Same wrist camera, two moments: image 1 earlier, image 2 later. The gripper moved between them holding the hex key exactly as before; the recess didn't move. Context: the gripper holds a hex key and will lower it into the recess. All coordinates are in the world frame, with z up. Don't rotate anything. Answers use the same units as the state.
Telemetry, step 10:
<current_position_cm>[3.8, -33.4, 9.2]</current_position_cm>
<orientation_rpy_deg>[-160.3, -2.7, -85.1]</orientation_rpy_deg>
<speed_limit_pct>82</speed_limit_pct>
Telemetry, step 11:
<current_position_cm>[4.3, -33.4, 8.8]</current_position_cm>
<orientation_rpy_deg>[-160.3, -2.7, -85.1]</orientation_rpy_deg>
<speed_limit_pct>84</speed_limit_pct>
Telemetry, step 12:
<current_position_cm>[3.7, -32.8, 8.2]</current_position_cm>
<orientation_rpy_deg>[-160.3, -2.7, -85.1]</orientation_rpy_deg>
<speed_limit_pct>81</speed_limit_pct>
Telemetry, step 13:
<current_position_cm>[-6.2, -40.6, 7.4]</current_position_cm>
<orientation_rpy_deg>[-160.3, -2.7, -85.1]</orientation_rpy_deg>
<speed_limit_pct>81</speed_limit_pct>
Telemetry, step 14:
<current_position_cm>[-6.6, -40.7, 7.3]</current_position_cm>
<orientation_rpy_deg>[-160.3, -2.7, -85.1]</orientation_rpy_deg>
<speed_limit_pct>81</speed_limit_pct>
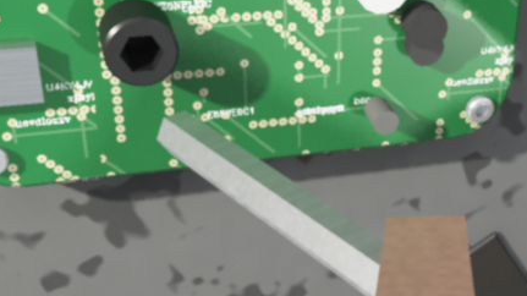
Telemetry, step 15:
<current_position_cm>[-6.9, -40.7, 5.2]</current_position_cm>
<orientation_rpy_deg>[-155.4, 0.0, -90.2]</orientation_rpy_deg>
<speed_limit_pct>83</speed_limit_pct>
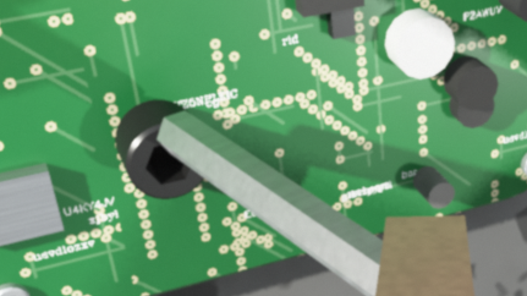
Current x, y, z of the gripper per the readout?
[-6.9, -40.7, 5.2]
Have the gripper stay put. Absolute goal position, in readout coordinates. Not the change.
[-6.9, -40.7, 5.2]
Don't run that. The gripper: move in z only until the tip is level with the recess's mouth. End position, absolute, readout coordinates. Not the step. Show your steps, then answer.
Now at [-6.9, -40.7, 5.2]
Move by [0.0, 0.0, -0.1]
x: -6.9 + 0.0 = -6.9
y: -40.7 + 0.0 = -40.7
z: 5.2 - 0.1 = 5.1
Final answer: [-6.9, -40.7, 5.1]
